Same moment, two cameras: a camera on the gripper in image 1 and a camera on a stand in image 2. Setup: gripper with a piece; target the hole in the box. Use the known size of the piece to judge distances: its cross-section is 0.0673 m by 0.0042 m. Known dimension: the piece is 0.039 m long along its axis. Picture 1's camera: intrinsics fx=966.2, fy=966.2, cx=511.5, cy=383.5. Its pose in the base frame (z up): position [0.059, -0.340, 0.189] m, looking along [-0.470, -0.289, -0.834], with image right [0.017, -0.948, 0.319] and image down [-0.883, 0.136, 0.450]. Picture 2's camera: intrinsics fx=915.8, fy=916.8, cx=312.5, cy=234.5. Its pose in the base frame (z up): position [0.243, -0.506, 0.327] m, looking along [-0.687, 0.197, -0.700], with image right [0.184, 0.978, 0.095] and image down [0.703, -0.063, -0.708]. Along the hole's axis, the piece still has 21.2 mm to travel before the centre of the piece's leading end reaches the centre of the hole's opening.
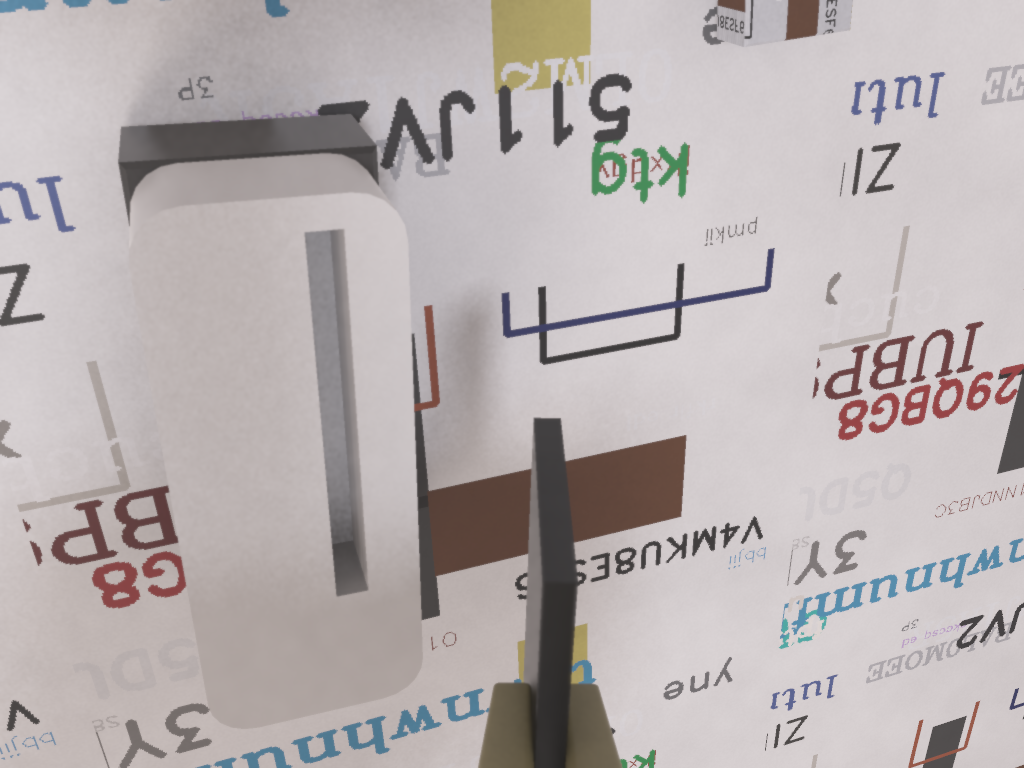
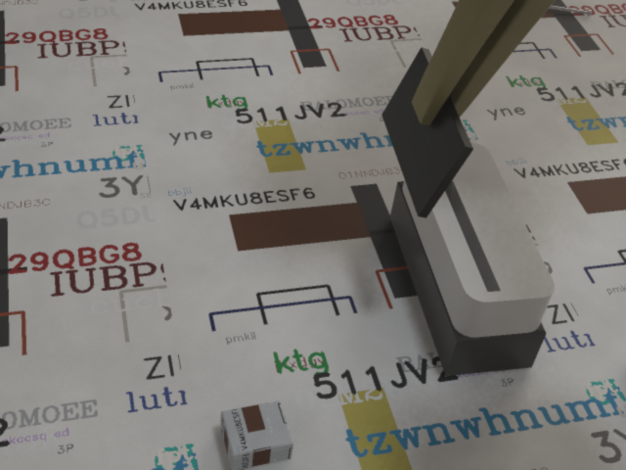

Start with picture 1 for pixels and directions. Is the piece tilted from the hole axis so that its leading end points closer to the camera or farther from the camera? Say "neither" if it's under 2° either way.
farther
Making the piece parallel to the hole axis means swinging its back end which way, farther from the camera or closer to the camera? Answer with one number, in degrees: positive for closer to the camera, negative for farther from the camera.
-7
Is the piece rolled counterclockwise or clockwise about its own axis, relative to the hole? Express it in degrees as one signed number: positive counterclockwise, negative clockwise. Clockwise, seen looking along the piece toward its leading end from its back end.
-1
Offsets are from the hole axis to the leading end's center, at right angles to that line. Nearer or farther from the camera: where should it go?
nearer
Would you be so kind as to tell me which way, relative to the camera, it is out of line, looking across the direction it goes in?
Away from the camera
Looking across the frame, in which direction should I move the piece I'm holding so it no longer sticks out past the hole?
To the left.
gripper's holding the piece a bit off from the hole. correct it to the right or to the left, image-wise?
to the left
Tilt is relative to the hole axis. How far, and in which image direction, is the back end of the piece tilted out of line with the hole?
17° to the left
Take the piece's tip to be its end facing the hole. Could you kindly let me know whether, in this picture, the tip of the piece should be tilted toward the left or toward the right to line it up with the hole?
The tip should be tilted toward the left.
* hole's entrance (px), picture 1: (339, 430)
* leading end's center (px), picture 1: (539, 593)
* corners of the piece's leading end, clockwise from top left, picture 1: (533, 416), (560, 417), (543, 738), (521, 738)
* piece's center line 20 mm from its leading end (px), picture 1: (543, 680)
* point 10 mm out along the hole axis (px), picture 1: (350, 461)
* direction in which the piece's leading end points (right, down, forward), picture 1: [-0.01, -0.46, 0.89]
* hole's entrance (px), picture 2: (469, 233)
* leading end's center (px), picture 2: (402, 164)
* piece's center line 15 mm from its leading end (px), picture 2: (418, 138)
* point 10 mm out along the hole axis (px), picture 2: (474, 217)
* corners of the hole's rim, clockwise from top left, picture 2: (441, 181), (453, 181), (500, 290), (487, 292)
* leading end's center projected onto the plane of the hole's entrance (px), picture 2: (394, 199)
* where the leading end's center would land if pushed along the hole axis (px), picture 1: (500, 521)
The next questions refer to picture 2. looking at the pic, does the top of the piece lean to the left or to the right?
right
